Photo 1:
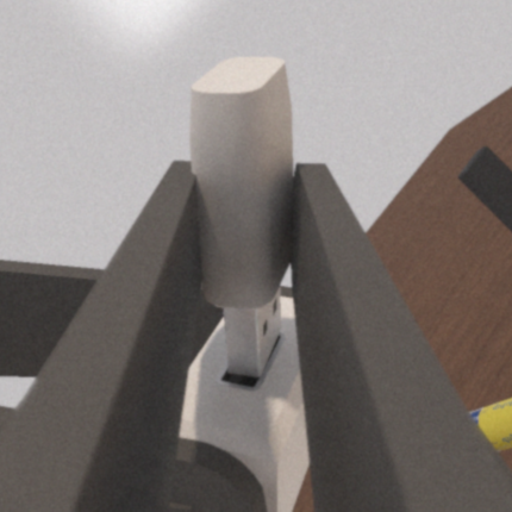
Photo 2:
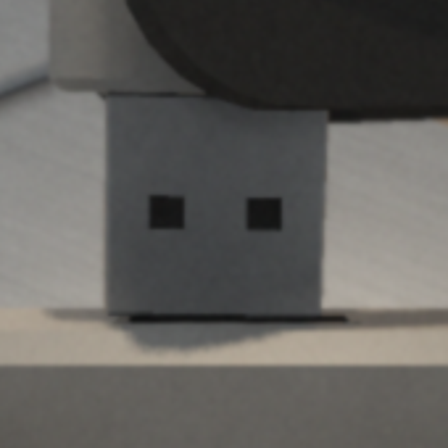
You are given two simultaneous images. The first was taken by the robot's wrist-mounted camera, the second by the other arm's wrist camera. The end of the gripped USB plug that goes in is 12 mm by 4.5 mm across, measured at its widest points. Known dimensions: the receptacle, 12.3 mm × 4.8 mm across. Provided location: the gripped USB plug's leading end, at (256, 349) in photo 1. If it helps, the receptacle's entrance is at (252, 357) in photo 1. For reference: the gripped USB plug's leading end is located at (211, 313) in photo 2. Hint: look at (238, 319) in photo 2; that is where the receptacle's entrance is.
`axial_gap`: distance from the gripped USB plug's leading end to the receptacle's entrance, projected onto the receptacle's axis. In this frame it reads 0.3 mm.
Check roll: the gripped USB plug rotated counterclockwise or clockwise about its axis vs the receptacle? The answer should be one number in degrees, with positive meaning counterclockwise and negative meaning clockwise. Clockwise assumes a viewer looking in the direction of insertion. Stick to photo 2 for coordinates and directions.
3
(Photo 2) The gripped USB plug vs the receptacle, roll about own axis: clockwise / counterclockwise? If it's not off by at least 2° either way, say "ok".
counterclockwise
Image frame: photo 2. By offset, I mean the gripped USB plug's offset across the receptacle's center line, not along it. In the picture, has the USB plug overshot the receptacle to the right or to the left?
It has overshot to the left.
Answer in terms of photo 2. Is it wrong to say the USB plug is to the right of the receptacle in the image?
Yes
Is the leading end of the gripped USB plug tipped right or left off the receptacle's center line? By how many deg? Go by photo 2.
left, 1°
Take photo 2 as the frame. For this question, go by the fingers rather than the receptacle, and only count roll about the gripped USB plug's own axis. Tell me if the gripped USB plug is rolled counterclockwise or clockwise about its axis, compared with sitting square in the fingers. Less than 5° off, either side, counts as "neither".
clockwise
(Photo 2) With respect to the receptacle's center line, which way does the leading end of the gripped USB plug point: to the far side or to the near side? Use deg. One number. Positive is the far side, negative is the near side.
2
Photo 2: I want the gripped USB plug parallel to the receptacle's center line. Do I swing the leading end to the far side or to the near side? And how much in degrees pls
near side, 2°
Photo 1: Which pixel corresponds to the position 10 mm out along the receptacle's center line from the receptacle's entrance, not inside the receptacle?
(251, 294)
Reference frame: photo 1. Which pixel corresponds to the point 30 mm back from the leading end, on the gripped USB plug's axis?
(244, 145)
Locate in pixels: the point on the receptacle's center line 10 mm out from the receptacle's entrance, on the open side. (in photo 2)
(239, 137)
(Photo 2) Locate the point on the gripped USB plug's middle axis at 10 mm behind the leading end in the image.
(215, 131)
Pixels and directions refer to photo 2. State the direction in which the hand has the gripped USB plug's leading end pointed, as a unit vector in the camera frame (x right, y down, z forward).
[-0.02, 0.97, 0.23]
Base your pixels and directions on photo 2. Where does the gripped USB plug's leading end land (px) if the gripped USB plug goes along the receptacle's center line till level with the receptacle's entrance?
(211, 319)
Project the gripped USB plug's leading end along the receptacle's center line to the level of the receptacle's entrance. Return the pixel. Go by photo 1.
(256, 351)
